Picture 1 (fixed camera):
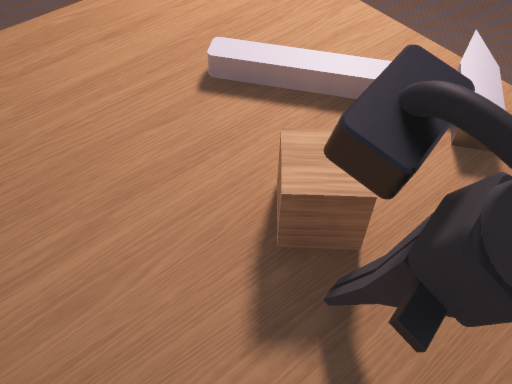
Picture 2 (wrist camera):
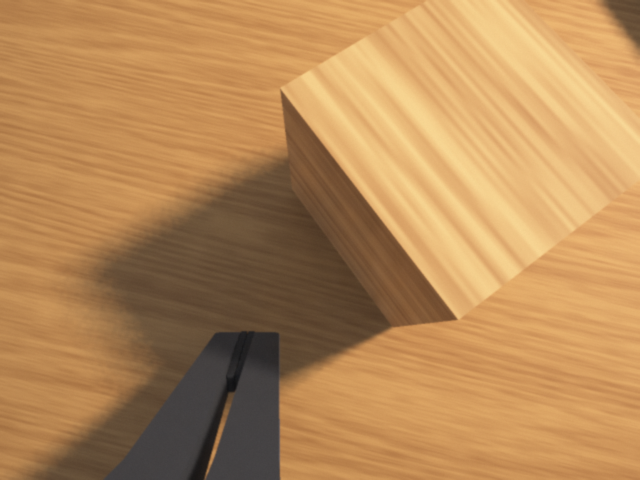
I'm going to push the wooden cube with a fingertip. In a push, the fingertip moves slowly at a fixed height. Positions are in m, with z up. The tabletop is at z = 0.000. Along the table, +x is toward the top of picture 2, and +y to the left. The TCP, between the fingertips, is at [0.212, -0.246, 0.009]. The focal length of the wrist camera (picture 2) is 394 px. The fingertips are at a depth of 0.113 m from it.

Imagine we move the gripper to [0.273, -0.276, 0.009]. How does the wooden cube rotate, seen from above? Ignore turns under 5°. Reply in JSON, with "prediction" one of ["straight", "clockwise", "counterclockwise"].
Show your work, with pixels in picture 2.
The push goes from [248, 338] to [349, 142].
In picture 2, it goes mostly up.
The center of mass is at [432, 176]. Projected to the push's height, it's at [414, 200].
The push's line passes left of the center of mass.
Pushing up, left of the center of mass, turns it clockwise.
Answer: {"prediction": "clockwise"}

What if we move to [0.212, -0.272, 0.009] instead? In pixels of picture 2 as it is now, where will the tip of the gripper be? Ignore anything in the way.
[339, 338]
